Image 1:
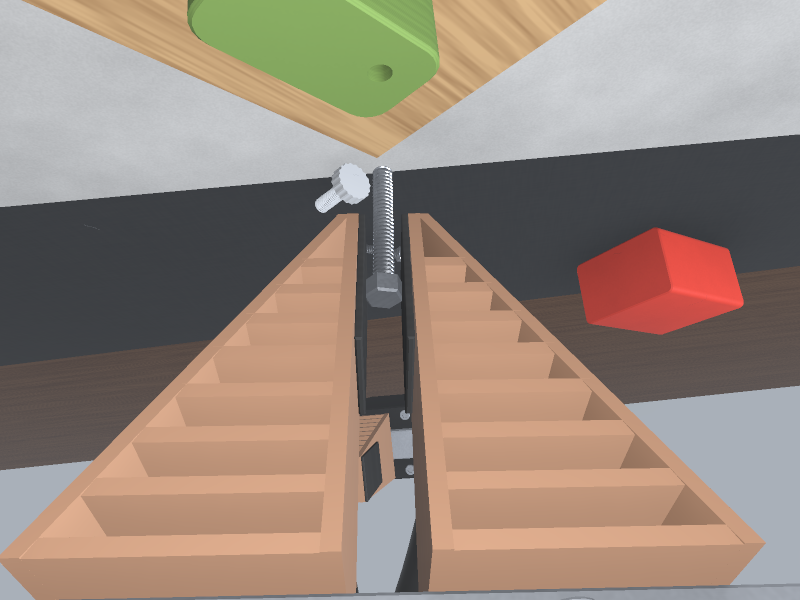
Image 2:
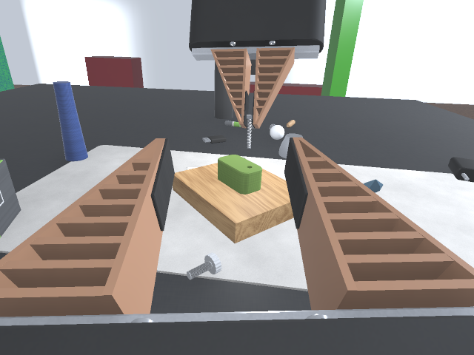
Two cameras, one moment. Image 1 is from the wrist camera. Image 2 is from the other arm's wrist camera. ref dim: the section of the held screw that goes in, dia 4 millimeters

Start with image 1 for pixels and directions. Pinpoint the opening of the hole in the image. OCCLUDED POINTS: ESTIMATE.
(379, 73)

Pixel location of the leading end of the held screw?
(382, 172)

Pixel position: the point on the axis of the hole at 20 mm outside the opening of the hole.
(387, 157)

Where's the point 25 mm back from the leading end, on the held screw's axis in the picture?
(383, 276)

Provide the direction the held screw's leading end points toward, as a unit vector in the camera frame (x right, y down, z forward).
[-0.02, -0.85, 0.53]

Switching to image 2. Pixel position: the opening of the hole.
(249, 167)

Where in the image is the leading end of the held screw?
(248, 148)

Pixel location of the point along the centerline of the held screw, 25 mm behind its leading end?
(249, 120)

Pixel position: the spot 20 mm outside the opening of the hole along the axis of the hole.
(250, 147)

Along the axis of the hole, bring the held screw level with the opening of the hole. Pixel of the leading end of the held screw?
(247, 168)

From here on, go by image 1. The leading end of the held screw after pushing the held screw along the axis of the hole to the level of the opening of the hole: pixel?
(375, 88)

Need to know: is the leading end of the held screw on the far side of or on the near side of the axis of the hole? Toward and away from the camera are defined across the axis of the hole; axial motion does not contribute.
far side

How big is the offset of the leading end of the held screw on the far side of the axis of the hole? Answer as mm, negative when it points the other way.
5

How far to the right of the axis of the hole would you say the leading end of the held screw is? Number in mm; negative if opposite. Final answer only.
-1

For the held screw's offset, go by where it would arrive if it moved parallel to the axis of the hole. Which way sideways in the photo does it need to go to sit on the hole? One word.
right

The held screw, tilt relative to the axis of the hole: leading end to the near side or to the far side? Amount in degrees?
far side, 12°

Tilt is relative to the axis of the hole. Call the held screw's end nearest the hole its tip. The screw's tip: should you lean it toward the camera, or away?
toward

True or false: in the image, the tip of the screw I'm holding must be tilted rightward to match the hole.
False

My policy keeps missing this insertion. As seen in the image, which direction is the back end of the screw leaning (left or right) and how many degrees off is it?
Left, 3 degrees
